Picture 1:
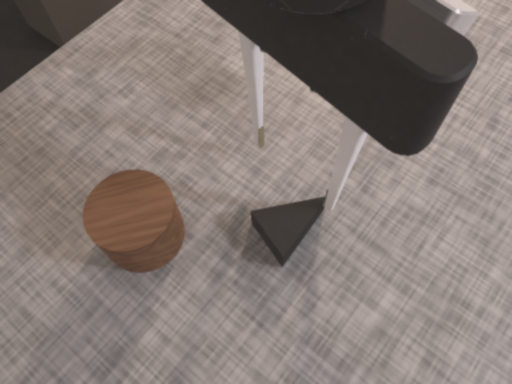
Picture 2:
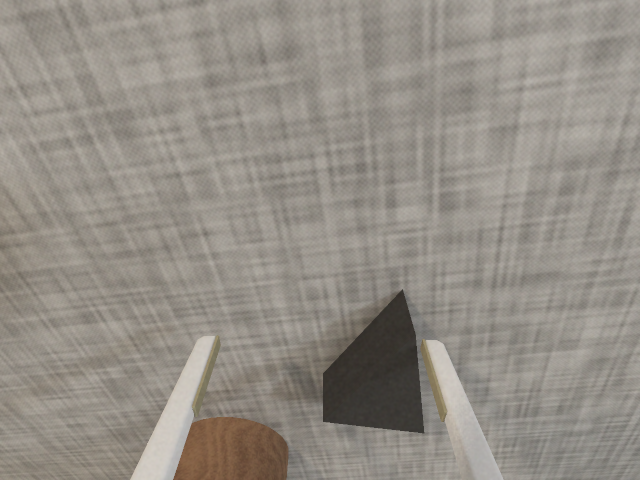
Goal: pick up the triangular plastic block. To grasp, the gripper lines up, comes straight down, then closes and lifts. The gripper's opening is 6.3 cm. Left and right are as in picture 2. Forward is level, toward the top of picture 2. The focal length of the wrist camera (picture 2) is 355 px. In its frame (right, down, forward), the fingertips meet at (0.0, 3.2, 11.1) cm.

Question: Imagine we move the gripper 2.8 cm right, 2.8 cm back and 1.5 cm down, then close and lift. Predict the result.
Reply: It's held firmly, and lifts cleanly.

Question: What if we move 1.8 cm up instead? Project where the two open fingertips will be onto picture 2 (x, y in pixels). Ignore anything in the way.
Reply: (203, 391) and (436, 395)

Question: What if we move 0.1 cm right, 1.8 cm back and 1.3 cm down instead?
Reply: (238, 348) and (408, 351)

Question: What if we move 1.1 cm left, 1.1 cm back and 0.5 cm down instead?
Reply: (196, 351) and (380, 354)

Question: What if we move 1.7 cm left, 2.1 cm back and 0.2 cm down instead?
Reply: (180, 377) and (361, 380)
